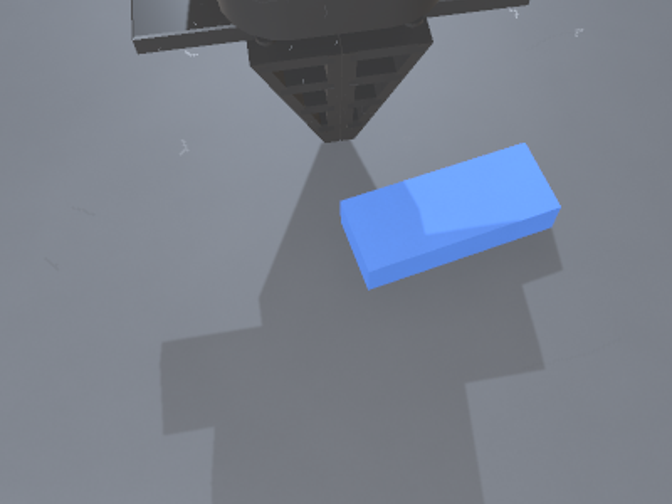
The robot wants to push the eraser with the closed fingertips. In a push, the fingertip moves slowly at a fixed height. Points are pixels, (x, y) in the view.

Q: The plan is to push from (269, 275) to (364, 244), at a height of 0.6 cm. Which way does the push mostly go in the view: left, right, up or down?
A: right

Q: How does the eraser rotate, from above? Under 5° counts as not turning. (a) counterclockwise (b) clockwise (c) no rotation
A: c
